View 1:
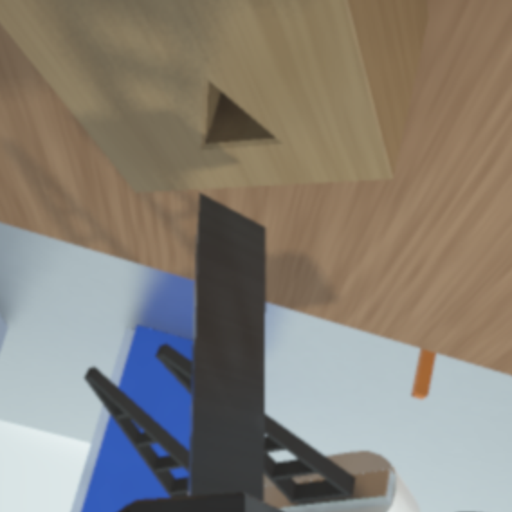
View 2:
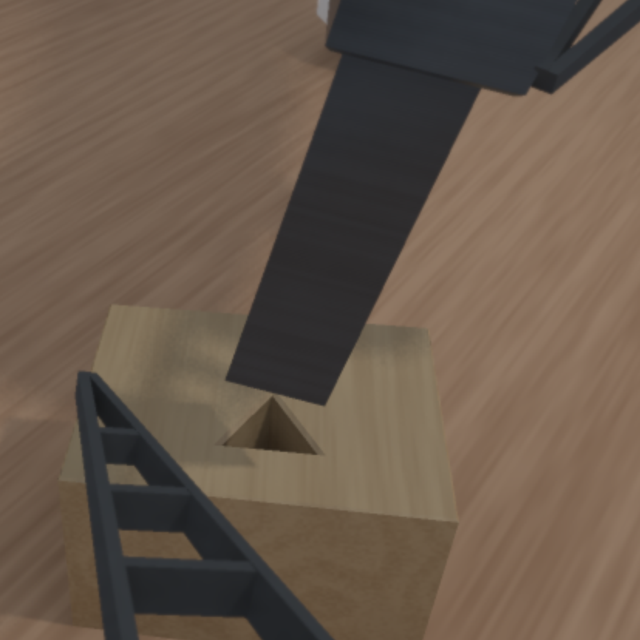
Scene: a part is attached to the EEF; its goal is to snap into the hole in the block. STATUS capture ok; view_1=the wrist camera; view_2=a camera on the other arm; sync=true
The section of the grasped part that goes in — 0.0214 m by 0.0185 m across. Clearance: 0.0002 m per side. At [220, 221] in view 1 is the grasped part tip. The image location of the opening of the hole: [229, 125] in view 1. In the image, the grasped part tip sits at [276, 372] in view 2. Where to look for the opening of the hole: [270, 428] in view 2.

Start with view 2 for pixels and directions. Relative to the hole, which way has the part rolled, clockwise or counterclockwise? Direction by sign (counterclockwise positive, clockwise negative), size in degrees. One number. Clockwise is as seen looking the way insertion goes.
-2

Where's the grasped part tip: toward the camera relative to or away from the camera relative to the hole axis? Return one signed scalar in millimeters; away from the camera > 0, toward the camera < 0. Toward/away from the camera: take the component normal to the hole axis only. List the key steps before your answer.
View 2: tip at [276, 372], hole at [270, 428]
View 1: tip at [220, 221], hole at [229, 125]
Let g be the gap along the axis, d the offset away from view 2's camera, and s the offset to the right in view 2
s ≈ 0.2 mm
In view 2 it looks 11.9 mm out along the axis: 0.73 g + 0.69 d = 11.9
In view 1 it looks 21.9 mm out along the axis: 0.77 g - 0.52 d - 0.38 s = 21.9
Solving: g = 23.4 mm, d = -7.6 mm
=> -7.6

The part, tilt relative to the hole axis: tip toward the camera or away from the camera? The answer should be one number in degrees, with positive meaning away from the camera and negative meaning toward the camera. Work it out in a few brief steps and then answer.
If it were straight, the part would be seen about 50° from end-on
It's seen about 46° from end-on
Its tail end leans 50 - 46 = 4° toward the camera, so its tip points away from the camera
=> 4

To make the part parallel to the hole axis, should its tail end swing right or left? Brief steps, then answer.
Tip at [276, 372]
50 mm back along its center line: [357, 180]
If it were straight, that would be at [298, 159]
The difference has a component of 59.7 px right
At about 5.81 px/mm, that's 59.7 / 5.81 = 10.3 mm
Its tail end leans asin(10.3 / 50) = 12° that way, so its tip points left
=> left
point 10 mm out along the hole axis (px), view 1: [220, 157]
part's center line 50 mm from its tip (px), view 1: [216, 398]
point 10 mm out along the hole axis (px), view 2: [273, 396]
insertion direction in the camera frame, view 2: [0.03, 0.78, 0.63]
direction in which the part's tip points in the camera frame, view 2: [-0.16, 0.69, 0.71]
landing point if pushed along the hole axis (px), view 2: [268, 451]
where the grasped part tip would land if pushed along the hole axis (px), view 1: [241, 147]

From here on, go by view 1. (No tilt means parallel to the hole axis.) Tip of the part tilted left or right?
Left
